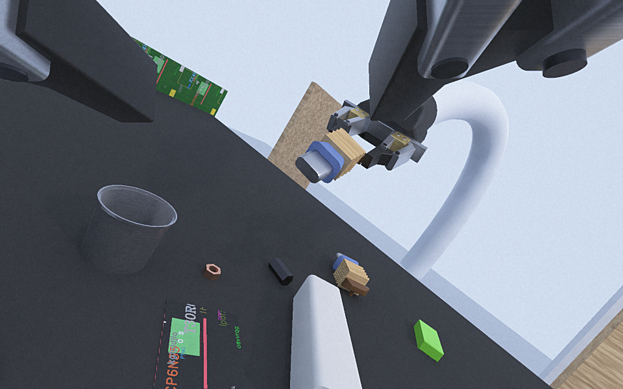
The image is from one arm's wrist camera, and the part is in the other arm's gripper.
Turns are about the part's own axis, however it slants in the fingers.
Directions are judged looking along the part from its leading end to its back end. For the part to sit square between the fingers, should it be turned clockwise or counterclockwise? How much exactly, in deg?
counterclockwise, 12 degrees

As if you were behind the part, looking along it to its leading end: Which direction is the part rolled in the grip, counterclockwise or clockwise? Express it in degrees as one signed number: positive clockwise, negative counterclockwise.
-12

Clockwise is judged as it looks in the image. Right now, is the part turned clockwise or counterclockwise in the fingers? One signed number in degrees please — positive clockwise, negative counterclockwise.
12
